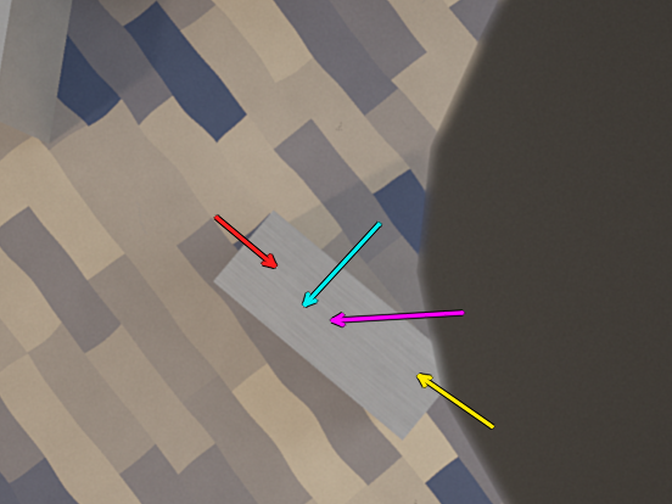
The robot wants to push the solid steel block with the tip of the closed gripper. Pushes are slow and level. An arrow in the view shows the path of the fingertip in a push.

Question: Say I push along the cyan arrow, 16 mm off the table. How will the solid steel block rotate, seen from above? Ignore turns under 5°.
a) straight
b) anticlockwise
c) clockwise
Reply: b
